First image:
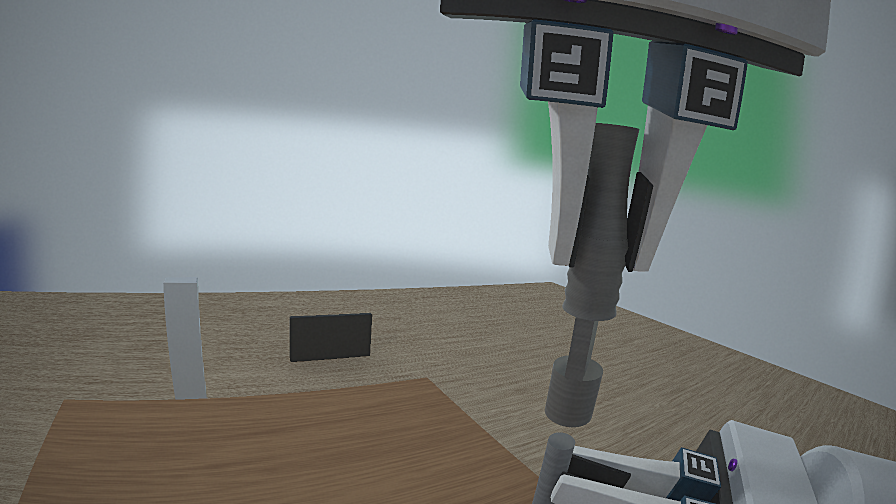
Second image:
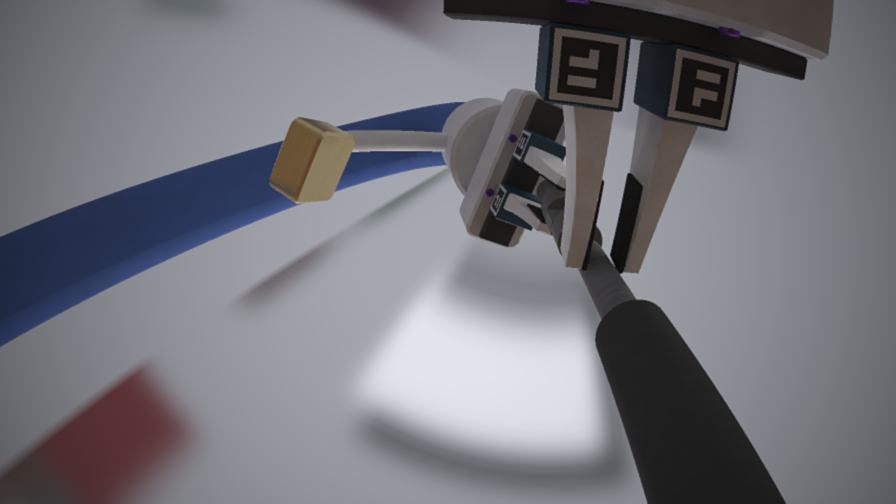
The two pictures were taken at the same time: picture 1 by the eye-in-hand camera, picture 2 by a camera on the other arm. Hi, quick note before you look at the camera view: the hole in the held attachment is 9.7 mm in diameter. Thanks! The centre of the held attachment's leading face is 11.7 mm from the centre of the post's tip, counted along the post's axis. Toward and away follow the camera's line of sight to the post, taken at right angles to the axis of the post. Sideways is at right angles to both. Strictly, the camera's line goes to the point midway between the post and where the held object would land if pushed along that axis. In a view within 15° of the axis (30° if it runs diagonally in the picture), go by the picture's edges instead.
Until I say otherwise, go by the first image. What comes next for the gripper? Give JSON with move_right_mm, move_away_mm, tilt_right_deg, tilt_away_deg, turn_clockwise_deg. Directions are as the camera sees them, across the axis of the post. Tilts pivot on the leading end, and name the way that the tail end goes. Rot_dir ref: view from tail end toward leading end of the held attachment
{"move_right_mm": 0.1, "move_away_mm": 0.1, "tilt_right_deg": 0, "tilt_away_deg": 0, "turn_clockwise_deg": 0}
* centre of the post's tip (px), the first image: (561, 440)
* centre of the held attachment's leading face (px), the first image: (568, 413)
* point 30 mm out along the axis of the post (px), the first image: (579, 364)
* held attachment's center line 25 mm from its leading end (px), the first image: (583, 344)
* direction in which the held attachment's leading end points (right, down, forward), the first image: [-0.05, 0.96, 0.27]
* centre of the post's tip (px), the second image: (587, 254)
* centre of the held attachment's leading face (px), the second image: (580, 242)
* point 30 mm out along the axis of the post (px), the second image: (571, 227)
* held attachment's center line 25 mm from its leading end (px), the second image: (568, 223)
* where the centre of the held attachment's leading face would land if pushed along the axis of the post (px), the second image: (587, 254)
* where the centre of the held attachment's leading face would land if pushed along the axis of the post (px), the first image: (561, 441)
